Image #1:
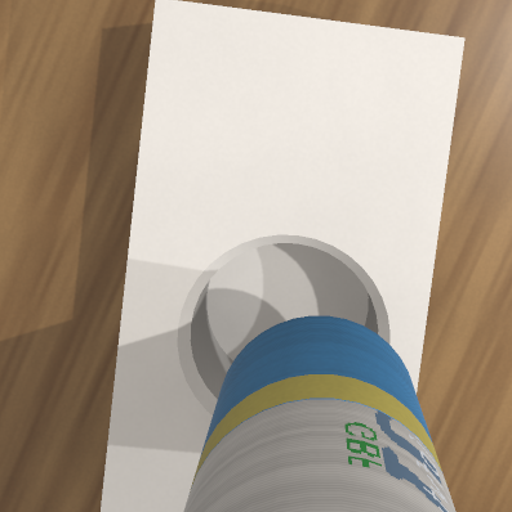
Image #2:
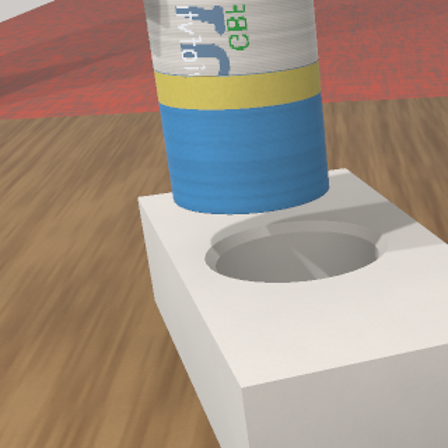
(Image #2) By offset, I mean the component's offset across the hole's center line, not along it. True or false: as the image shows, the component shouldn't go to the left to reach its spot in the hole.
True

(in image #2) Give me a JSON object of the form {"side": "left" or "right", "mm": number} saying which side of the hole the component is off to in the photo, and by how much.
{"side": "left", "mm": 8.2}

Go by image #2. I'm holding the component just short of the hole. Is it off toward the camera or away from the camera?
It's off away from the camera.

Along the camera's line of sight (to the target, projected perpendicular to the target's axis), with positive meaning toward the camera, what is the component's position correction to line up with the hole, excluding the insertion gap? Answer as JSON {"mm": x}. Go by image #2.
{"mm": 5.1}

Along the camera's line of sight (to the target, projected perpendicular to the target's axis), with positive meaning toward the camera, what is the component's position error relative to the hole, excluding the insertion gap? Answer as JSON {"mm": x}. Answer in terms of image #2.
{"mm": -5.1}
